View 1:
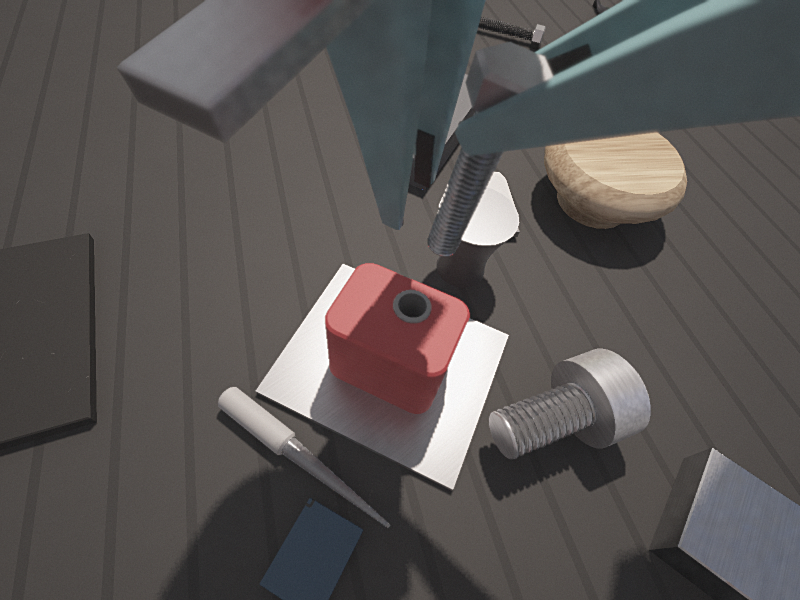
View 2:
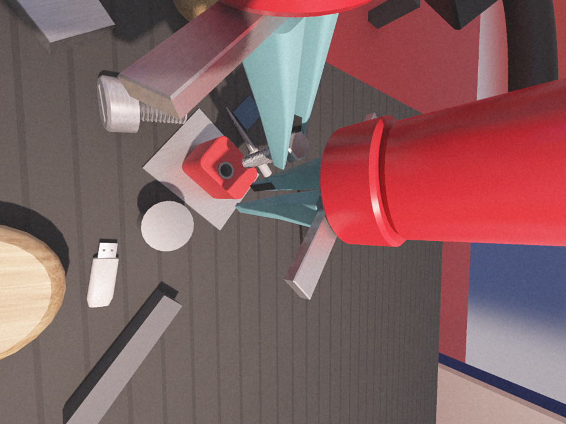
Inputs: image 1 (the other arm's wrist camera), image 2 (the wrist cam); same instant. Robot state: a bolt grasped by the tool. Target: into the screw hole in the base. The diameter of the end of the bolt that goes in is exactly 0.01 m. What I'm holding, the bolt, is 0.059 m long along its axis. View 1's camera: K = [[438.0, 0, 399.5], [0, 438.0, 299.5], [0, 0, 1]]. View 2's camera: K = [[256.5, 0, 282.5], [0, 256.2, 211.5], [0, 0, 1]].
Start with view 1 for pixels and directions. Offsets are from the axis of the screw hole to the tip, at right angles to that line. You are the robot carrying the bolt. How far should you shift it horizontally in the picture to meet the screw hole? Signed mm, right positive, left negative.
-5 mm
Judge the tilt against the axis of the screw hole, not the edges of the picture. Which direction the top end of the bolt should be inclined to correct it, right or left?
It should be inclined to the left.
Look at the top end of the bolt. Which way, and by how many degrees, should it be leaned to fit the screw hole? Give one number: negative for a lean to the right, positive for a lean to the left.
+5°
